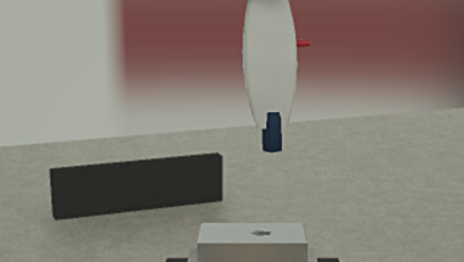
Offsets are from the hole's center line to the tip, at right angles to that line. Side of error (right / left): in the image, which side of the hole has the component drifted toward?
Right
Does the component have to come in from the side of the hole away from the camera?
No
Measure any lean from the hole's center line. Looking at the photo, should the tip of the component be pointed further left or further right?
It should be pointed further left.
